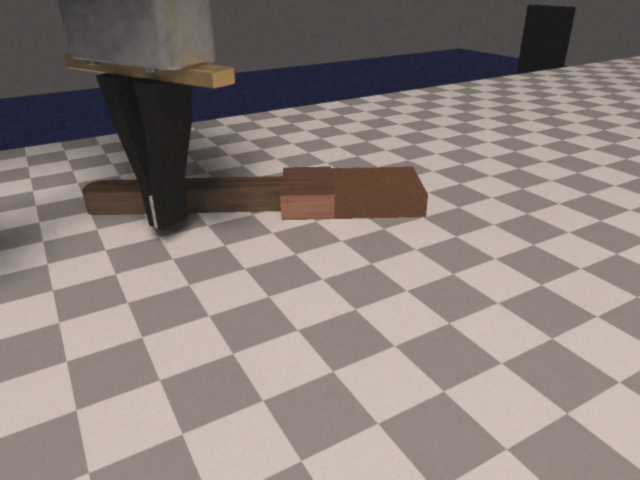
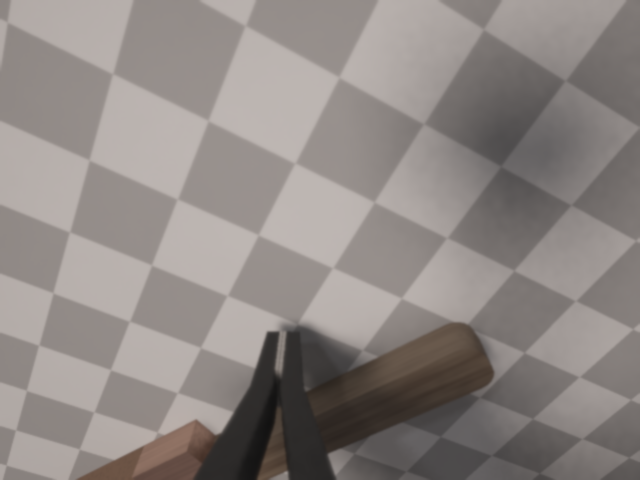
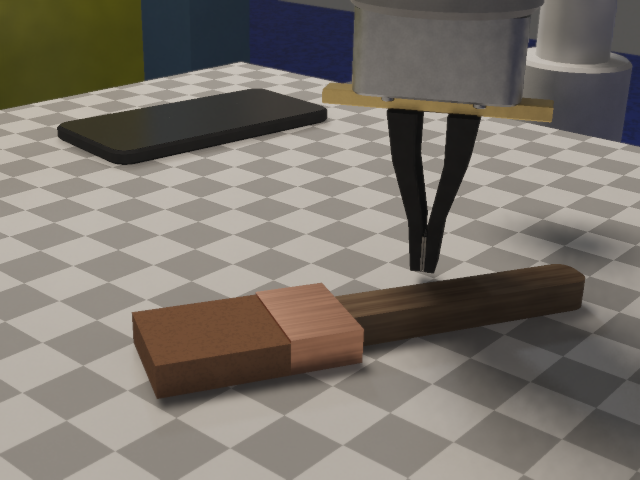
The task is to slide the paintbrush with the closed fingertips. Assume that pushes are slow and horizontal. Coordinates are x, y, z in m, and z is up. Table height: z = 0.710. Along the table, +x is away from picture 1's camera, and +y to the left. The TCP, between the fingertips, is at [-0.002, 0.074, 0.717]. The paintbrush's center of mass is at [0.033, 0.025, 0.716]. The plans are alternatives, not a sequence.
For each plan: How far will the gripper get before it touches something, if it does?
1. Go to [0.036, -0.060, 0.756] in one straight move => All the way
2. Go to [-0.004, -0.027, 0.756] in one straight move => All the way
